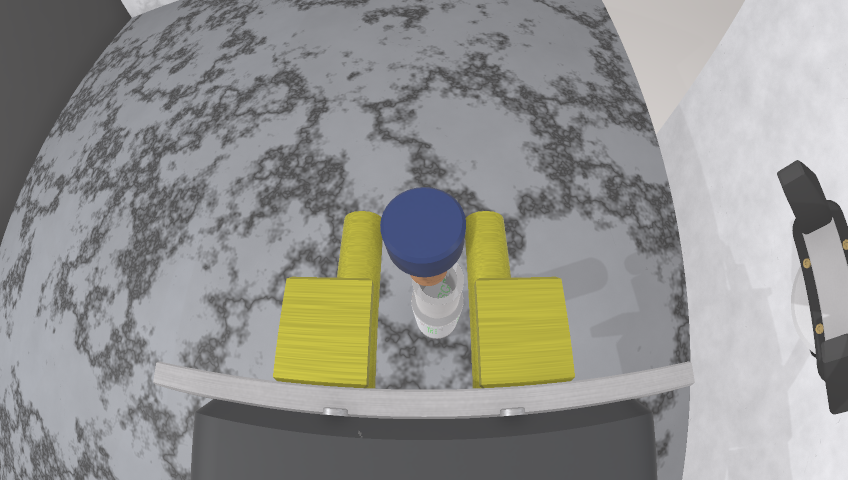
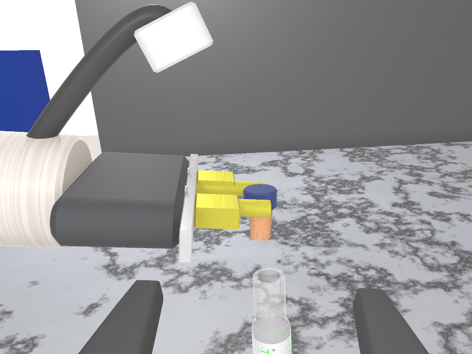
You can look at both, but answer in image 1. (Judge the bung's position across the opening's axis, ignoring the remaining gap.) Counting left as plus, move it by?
-3.6 mm

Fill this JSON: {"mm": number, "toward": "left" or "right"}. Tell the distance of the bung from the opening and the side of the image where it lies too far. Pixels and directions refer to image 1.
{"mm": 3.6, "toward": "left"}

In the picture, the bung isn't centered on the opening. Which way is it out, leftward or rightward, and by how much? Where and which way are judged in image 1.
Leftward, 3.6 mm

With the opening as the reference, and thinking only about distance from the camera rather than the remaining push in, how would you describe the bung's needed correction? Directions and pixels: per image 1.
Further from the camera

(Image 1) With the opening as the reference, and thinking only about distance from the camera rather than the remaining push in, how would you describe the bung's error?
Closer to the camera than the target

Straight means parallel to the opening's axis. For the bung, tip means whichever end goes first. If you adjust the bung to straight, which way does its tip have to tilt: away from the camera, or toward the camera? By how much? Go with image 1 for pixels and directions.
Away from the camera, 3 degrees

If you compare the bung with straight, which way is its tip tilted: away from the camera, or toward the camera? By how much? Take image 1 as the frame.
Toward the camera, 3 degrees
